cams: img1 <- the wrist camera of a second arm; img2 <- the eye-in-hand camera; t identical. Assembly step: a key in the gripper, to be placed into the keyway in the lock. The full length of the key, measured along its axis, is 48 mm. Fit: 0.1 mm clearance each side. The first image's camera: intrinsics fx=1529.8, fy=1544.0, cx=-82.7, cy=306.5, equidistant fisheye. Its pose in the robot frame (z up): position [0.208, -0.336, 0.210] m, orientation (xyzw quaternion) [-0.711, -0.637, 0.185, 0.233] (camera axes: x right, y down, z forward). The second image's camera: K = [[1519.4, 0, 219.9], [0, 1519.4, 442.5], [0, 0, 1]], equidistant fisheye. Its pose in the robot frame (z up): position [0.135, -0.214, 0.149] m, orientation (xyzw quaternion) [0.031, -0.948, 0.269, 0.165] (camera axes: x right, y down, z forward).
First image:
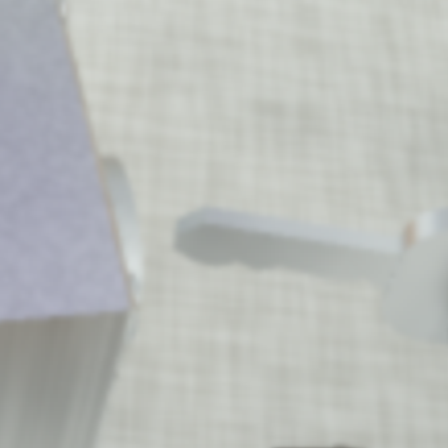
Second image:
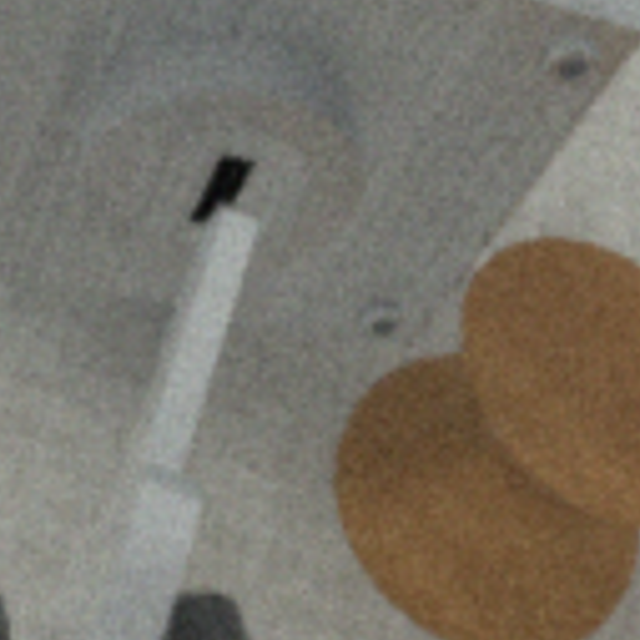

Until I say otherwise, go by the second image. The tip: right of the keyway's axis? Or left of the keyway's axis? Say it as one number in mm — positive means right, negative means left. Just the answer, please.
0.5
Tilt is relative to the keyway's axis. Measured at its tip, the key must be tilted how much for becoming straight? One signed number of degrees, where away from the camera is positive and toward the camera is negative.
-6.1°
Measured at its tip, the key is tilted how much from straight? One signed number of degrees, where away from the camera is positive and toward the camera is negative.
+6.1°
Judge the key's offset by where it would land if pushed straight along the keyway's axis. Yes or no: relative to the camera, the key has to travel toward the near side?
No
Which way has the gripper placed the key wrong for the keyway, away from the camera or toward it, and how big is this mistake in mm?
Toward the camera, 3.7 mm.
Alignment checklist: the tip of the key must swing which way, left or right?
left
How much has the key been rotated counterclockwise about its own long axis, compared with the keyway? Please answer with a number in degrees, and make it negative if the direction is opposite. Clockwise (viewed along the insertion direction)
-2.8
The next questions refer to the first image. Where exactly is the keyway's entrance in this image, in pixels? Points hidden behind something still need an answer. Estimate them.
[118, 250]
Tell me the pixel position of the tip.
[174, 233]
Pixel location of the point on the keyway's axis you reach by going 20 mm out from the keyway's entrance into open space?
[274, 238]
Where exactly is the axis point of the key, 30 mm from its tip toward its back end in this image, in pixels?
[415, 271]
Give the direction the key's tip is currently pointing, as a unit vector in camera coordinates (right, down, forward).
[-0.99, -0.15, 0.07]
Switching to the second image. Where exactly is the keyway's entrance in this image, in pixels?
[221, 191]
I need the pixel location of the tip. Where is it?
[230, 221]
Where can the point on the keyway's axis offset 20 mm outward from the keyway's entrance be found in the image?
[230, 403]
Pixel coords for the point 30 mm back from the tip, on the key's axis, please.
[121, 549]
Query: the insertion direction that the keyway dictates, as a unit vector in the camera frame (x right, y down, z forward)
[-0.03, -0.85, 0.52]
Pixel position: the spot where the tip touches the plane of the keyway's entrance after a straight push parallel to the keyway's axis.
[227, 160]
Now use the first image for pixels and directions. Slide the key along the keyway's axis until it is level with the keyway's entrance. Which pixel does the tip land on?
[124, 237]
